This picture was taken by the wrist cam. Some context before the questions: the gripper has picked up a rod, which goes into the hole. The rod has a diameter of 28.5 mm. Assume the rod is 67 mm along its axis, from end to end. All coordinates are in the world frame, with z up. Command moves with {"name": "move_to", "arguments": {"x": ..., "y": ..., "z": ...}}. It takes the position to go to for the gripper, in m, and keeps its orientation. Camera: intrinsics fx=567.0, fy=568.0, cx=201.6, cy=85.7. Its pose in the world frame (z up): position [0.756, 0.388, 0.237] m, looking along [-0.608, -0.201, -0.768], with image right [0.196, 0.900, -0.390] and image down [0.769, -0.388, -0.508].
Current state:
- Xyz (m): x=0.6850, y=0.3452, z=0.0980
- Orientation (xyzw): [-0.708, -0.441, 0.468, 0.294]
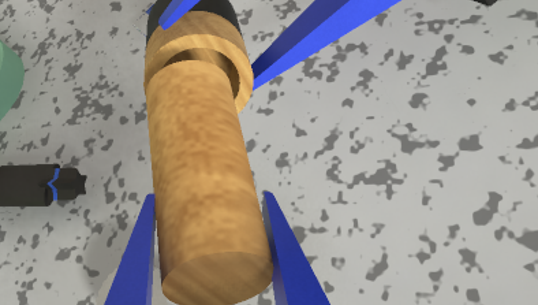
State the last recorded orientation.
[-0.708, -0.441, 0.468, 0.294]

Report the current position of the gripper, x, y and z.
x=0.6850, y=0.3452, z=0.0980

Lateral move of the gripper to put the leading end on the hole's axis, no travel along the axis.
{"name": "move_to", "arguments": {"x": 0.6871, "y": 0.3471, "z": 0.0930}}
